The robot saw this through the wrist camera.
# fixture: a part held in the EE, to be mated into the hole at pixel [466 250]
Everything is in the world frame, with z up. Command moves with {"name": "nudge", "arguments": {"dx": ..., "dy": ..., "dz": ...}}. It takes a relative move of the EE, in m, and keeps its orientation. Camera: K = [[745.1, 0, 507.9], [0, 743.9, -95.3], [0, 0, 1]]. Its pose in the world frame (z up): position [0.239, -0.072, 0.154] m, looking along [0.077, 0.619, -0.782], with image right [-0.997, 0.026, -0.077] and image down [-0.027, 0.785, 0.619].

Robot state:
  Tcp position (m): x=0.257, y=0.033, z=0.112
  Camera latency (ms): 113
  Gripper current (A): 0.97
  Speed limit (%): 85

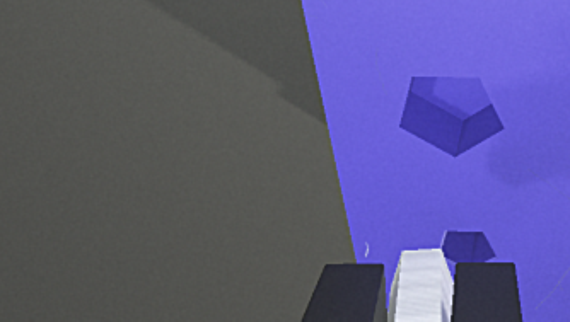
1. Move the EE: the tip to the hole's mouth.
{"name": "nudge", "arguments": {"dx": -0.003, "dy": 0.028, "dz": -0.019}}
